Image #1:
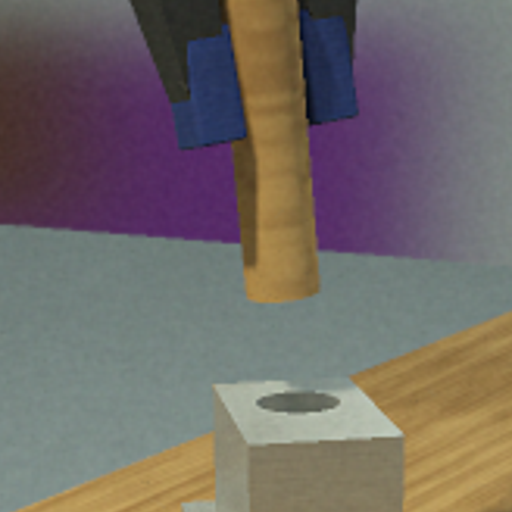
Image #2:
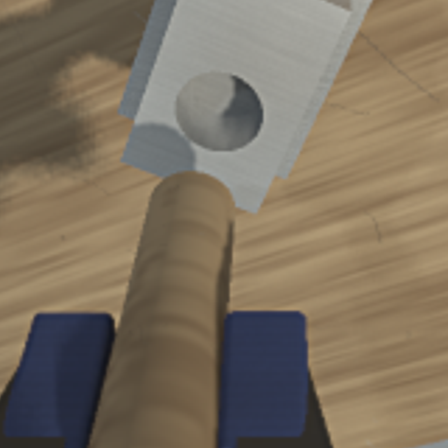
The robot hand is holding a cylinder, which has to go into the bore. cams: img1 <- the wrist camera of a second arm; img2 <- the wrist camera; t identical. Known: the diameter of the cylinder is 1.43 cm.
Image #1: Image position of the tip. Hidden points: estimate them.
(283, 293)
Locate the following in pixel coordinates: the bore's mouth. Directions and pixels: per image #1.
(298, 402)
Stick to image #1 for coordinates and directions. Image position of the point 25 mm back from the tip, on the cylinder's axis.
(271, 162)
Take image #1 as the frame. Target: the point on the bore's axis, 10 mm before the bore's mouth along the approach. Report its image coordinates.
(298, 351)
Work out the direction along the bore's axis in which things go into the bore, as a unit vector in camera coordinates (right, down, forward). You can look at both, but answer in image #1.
[0.03, 0.95, 0.32]
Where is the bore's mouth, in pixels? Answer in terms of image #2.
(218, 112)
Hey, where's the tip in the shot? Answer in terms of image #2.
(192, 208)
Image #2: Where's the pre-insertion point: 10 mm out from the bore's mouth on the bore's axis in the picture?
(209, 139)
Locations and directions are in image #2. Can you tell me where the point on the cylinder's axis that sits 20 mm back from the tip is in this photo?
(179, 285)
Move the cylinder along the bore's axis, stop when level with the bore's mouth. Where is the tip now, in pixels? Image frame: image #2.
(211, 149)
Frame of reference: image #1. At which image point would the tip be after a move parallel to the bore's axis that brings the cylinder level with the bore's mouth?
(283, 392)
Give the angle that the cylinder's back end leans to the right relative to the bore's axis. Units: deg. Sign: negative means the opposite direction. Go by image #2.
5.3
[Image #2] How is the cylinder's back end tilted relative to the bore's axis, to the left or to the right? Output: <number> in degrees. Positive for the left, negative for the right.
-5.3
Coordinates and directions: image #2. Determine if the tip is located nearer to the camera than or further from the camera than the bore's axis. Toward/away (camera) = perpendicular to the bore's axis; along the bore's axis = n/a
Further
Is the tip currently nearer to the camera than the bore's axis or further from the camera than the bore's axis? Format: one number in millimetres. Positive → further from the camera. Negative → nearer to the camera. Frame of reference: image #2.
7.8
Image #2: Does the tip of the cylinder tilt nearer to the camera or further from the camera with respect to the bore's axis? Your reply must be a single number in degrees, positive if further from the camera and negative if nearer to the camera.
1.8
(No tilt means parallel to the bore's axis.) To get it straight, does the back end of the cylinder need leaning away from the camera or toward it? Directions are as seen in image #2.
Away from the camera
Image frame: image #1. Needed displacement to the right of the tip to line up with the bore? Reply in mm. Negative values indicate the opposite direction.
2.8
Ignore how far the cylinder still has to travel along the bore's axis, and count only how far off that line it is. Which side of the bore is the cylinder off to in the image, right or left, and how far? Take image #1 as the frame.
Left, 2.8 mm
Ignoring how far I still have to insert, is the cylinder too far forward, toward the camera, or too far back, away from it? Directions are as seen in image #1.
It's too far back.
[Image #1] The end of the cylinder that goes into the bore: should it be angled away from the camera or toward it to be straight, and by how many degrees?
Toward the camera, 3.0°
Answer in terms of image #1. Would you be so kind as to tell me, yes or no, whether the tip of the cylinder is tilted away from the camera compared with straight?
Yes
